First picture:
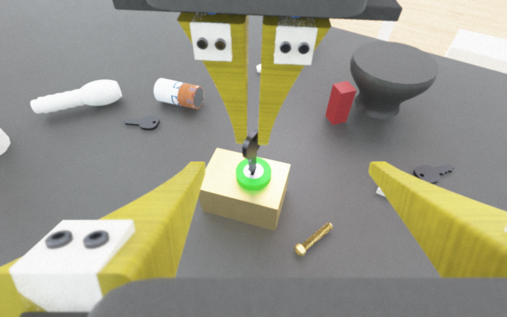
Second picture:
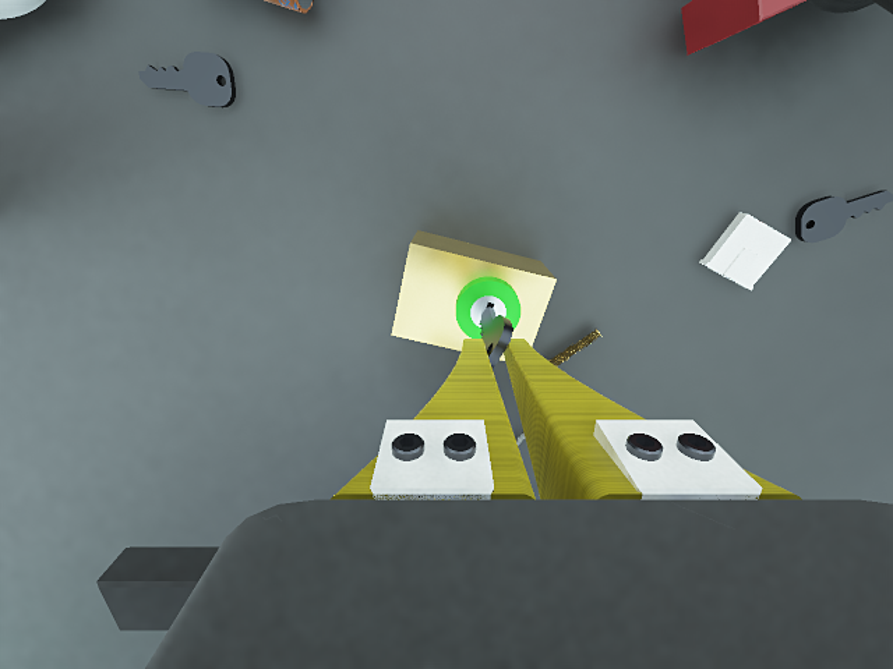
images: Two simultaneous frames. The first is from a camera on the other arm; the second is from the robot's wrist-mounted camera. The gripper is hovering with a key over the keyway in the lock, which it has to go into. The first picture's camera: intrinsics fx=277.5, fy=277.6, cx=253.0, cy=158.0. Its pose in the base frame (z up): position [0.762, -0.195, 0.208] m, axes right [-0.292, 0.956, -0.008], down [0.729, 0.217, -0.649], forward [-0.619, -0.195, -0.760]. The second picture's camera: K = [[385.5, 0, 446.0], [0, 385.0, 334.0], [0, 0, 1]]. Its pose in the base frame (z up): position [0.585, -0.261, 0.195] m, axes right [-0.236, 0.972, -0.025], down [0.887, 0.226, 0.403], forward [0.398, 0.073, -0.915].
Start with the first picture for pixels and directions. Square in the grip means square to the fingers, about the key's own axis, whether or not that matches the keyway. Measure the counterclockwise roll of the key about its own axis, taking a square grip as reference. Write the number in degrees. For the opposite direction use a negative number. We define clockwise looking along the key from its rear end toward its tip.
-29
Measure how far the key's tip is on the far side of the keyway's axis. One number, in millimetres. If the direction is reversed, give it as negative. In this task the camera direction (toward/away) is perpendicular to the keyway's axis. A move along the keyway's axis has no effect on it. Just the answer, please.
-1
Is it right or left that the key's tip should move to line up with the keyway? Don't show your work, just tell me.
Right
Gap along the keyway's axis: 0 mm
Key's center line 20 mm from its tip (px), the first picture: (252, 153)
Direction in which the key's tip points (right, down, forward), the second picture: [0.01, -0.40, 0.92]
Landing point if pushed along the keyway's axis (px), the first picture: (251, 171)
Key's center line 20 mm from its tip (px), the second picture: (489, 332)
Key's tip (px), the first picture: (251, 171)
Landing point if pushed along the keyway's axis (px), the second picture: (485, 314)
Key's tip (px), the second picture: (485, 314)
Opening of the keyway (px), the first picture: (253, 170)
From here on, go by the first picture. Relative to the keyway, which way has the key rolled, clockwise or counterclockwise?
Clockwise
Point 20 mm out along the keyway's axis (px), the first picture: (253, 153)
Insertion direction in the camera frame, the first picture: [0.01, 0.65, 0.76]
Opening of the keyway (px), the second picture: (488, 312)
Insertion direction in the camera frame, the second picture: [0.03, -0.40, 0.91]
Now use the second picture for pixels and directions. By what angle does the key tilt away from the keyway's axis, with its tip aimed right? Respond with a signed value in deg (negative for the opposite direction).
-1
